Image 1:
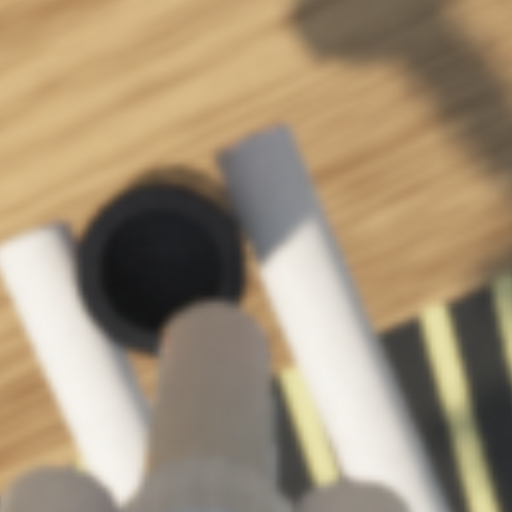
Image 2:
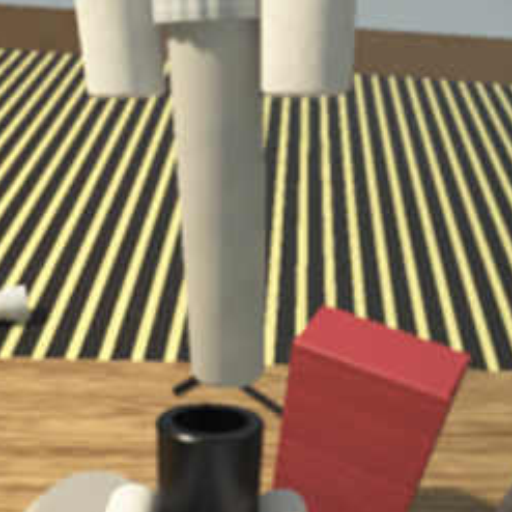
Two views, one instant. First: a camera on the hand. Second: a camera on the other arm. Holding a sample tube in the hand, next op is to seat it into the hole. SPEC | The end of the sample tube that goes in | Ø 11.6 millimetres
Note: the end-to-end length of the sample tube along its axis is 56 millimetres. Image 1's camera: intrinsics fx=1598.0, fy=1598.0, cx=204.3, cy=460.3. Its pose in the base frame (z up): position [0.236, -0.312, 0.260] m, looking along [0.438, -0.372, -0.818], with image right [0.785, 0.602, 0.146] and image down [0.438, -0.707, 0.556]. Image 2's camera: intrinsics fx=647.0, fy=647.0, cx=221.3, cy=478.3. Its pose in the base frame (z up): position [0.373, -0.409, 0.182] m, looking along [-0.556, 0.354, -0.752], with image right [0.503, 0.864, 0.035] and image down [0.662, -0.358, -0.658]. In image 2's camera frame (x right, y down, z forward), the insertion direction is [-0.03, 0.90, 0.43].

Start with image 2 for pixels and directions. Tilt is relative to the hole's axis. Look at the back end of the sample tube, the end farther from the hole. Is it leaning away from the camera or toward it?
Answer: Toward it
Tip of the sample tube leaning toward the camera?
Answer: No
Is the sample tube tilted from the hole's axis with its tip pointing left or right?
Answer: Right
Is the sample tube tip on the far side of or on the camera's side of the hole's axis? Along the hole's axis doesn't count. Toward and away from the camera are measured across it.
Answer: Camera's side
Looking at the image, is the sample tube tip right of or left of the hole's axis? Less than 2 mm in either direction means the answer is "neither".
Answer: Right
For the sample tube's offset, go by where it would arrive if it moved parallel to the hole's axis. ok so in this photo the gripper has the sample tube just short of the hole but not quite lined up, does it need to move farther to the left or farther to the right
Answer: farther to the left
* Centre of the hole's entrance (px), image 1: [160, 271]
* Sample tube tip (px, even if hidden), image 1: [215, 352]
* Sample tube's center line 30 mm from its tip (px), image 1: [209, 461]
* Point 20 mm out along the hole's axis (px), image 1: [153, 293]
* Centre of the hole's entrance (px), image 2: [210, 419]
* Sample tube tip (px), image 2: [228, 373]
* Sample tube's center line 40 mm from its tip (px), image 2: [217, 78]
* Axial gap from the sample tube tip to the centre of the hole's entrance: 11.2 mm
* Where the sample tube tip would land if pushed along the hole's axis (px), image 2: [226, 439]
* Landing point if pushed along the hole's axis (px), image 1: [215, 337]
